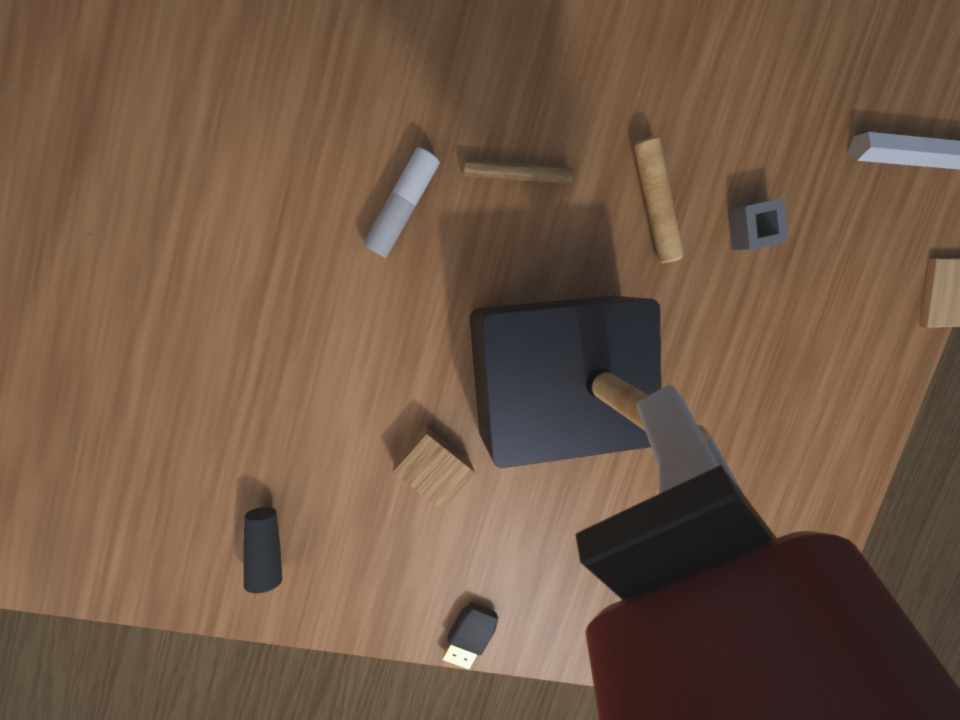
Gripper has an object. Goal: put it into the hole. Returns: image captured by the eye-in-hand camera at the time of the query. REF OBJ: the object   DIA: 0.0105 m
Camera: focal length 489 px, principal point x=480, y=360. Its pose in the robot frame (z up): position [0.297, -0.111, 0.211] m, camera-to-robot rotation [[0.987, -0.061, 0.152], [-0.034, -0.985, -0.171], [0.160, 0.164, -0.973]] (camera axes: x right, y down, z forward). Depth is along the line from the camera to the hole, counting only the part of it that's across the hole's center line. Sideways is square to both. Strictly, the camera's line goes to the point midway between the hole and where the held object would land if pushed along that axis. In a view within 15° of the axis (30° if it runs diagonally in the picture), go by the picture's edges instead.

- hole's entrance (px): x=600, y=382
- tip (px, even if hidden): x=602, y=384
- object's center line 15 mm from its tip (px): x=624, y=398
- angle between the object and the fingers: 23°
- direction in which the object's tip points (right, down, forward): [-0.29, -0.29, 0.91]
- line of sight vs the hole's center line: 26°
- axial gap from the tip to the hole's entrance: 2.6 mm
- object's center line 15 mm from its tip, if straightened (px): x=619, y=393
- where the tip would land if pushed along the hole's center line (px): x=600, y=383
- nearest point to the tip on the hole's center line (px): x=602, y=384
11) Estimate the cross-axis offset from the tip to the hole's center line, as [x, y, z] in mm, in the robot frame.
[0.0, 0.0, 0.0]
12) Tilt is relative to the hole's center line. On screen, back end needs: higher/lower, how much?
Higher, 3°
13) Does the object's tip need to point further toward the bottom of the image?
Yes
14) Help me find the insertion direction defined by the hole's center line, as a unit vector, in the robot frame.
[0.00, 0.00, -1.00]
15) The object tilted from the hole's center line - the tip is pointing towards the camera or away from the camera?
towards
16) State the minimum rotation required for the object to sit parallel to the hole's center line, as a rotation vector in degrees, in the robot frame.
[-8, -7, 0]
